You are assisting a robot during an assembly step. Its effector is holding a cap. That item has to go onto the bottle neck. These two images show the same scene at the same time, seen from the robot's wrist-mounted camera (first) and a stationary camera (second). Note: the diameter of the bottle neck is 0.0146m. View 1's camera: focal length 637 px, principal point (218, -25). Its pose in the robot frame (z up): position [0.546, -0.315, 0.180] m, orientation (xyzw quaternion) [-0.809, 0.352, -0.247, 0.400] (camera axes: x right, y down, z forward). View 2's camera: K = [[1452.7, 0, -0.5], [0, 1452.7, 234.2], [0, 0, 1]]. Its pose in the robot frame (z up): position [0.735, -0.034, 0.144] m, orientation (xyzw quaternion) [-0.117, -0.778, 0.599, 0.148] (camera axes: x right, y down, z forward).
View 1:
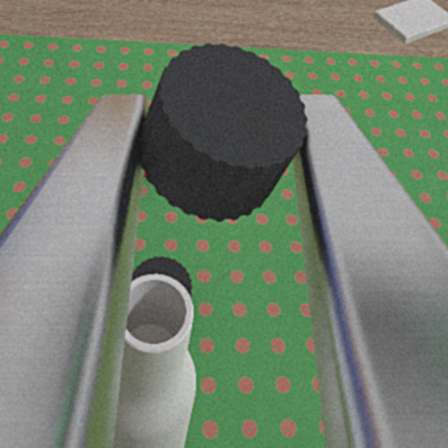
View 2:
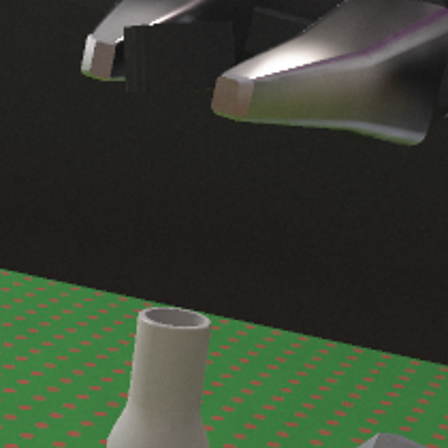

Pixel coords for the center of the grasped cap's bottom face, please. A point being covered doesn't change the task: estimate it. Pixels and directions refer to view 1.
(207, 154)
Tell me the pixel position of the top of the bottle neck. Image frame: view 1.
(154, 310)
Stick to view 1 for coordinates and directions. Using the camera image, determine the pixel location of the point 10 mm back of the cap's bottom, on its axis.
(229, 111)
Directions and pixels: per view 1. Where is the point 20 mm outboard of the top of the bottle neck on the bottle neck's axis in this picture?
(161, 248)
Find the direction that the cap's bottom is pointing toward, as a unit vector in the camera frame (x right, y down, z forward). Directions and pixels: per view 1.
[-0.30, 0.75, 0.59]
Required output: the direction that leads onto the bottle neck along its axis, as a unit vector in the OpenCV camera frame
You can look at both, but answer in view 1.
[-0.12, 0.82, 0.56]
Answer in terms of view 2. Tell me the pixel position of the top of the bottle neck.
(175, 317)
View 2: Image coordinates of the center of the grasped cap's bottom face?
(179, 89)
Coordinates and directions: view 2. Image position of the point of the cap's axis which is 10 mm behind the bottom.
(178, 37)
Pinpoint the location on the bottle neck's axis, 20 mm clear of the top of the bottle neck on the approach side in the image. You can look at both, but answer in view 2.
(187, 220)
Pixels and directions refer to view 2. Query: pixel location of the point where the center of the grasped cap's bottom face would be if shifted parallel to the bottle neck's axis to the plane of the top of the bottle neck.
(153, 311)
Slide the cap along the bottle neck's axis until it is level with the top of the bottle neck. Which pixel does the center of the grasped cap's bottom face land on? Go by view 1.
(181, 315)
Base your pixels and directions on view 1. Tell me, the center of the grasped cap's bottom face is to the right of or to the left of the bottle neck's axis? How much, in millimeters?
right, 5 mm
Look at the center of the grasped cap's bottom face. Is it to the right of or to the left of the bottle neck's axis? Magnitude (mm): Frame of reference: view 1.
right, 5 mm
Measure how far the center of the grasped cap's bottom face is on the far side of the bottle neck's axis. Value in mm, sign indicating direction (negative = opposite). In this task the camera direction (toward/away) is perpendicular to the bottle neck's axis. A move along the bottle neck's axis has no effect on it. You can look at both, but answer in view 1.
0
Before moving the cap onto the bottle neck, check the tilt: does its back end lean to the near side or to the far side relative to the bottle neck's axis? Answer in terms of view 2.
far side
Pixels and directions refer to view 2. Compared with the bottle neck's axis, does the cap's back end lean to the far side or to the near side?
far side
